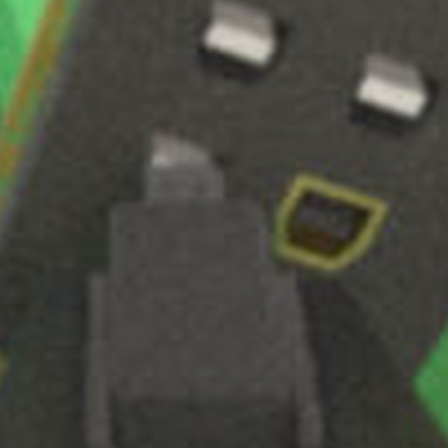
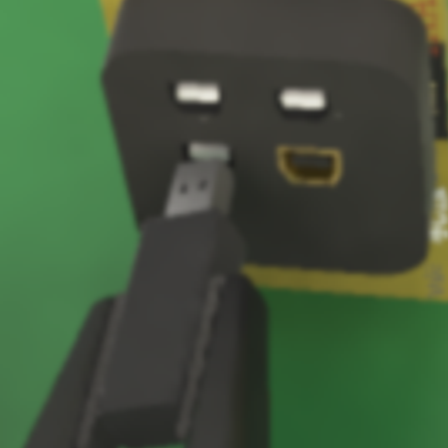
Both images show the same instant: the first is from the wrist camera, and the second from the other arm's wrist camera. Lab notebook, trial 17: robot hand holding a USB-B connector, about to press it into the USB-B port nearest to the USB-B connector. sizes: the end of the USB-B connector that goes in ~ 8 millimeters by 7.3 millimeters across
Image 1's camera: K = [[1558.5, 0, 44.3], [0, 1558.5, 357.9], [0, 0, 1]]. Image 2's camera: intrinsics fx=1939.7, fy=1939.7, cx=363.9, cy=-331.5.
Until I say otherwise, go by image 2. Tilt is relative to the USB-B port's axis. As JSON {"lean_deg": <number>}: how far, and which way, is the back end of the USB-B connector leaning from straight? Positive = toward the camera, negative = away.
{"lean_deg": 4}

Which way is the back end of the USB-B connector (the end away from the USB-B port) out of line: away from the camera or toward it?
Toward it

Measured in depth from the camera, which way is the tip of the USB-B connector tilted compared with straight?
Away from the camera

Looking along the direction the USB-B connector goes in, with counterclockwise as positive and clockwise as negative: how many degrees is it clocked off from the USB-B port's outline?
21°
